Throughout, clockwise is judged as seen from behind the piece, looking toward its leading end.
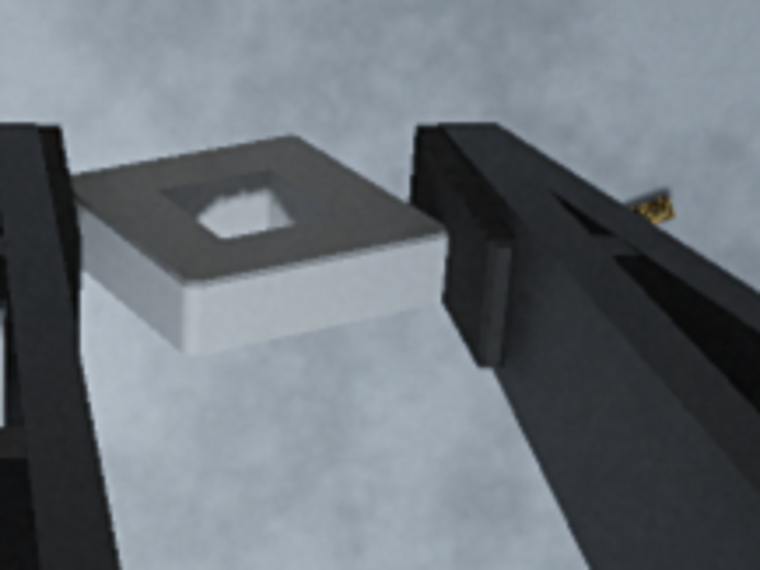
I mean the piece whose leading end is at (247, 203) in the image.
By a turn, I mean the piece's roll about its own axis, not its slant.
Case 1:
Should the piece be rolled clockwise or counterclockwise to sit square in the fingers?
counterclockwise
